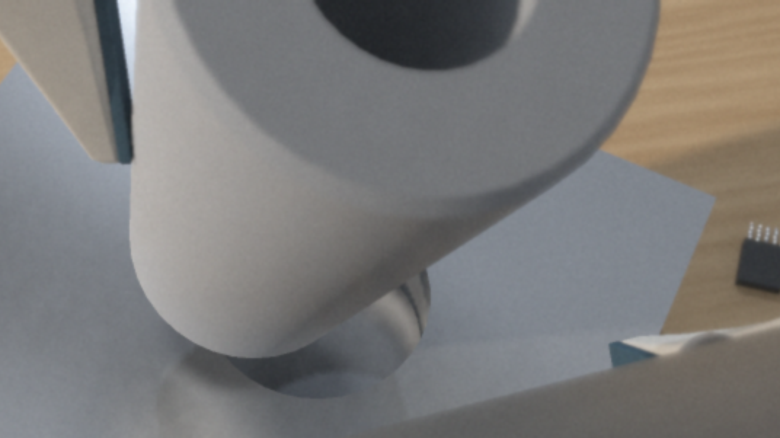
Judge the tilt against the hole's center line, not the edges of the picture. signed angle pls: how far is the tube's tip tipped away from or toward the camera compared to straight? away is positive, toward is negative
+18°
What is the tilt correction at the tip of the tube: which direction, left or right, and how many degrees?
Right, 10°
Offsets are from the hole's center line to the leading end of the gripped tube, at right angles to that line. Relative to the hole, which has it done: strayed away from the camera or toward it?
away
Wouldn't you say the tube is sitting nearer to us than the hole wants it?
No
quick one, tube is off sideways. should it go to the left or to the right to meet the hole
to the right
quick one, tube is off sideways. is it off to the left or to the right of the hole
to the left
